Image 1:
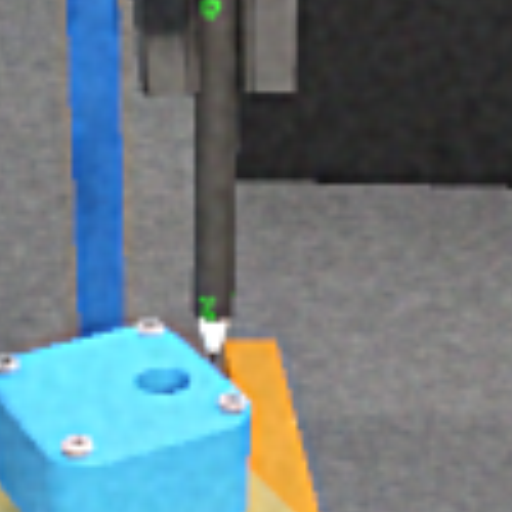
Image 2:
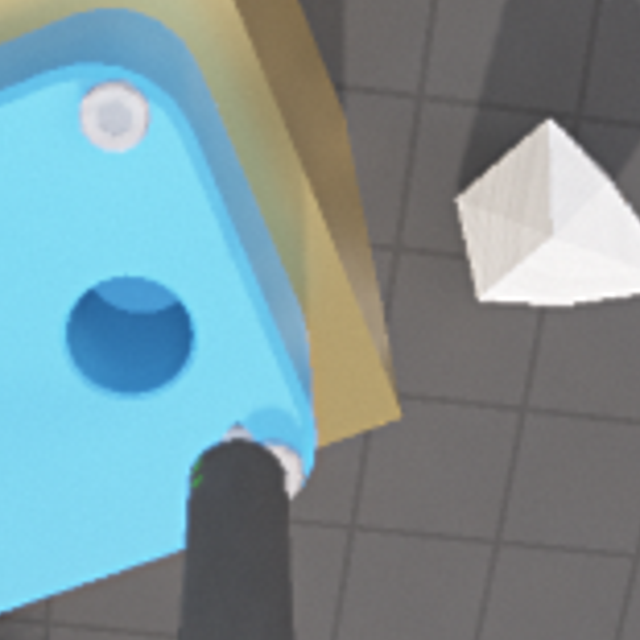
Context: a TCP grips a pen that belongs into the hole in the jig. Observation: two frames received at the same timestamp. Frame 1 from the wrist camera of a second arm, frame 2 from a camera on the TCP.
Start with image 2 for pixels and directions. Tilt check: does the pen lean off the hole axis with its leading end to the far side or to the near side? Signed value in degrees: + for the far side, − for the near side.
0
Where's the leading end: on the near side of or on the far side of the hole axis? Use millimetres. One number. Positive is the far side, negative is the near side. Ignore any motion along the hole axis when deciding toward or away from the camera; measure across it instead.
4.9
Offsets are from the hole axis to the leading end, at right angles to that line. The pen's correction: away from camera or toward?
Toward the camera.
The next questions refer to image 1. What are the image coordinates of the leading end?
[212, 360]
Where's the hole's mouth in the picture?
[162, 378]
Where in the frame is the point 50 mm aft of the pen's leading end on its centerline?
[215, 136]
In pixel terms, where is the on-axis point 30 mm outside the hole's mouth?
[161, 252]
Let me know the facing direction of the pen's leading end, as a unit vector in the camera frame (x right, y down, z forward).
[0.01, 0.80, 0.60]
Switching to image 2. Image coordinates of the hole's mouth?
[129, 337]
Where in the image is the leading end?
[238, 426]
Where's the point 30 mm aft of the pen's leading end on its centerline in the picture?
[236, 594]
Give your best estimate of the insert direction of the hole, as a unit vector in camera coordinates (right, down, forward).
[0.02, -0.41, 0.91]
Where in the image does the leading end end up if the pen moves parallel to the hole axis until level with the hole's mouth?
[238, 394]
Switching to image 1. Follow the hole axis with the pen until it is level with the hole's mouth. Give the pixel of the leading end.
[212, 389]
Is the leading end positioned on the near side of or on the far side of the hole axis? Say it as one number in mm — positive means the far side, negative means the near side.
-4.5
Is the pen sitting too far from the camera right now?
No
